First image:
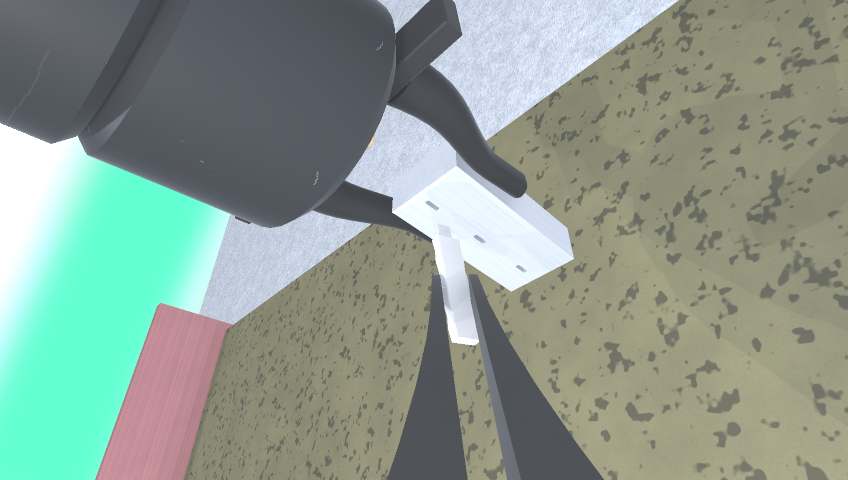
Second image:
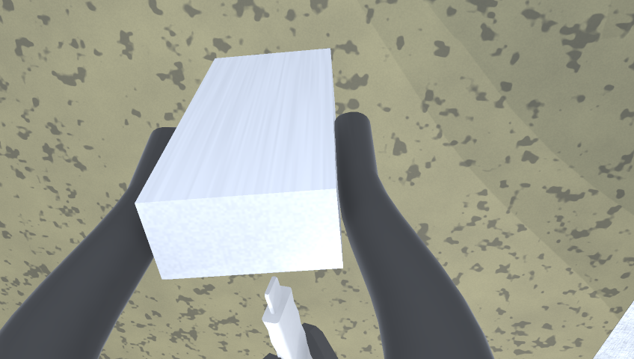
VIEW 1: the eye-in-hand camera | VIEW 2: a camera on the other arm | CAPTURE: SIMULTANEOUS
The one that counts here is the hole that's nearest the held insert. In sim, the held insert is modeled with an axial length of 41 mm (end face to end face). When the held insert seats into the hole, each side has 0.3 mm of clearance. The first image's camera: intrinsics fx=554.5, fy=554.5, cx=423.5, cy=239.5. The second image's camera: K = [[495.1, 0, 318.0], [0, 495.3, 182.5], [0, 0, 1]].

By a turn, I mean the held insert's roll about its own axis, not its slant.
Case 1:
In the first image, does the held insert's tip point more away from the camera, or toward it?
Away
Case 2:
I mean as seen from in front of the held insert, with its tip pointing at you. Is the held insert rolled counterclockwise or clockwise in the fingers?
Counterclockwise
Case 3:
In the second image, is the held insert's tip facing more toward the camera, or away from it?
Toward
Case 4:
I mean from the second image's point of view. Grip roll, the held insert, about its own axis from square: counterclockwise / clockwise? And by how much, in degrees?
Counterclockwise, 27.5°
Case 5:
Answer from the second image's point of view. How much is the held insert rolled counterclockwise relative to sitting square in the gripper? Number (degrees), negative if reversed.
+27.5
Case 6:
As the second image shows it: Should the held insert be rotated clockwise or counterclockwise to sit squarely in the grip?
Clockwise
